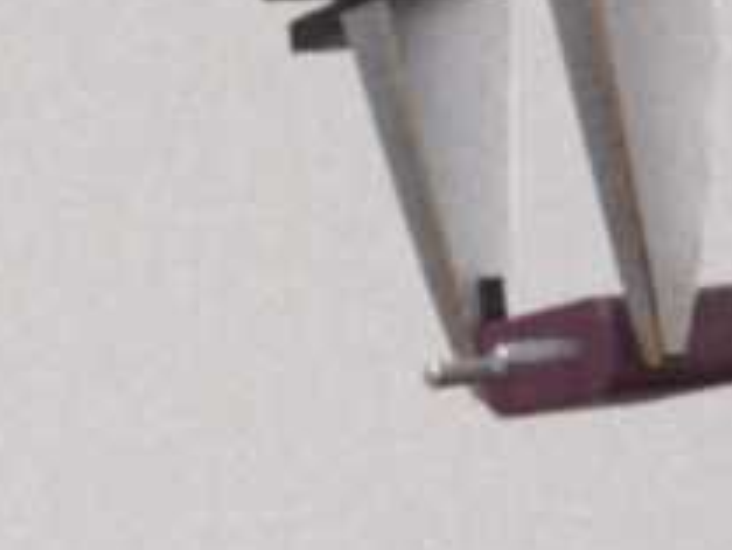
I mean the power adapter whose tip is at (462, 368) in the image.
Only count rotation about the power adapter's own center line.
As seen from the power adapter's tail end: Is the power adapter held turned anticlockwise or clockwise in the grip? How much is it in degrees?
0°
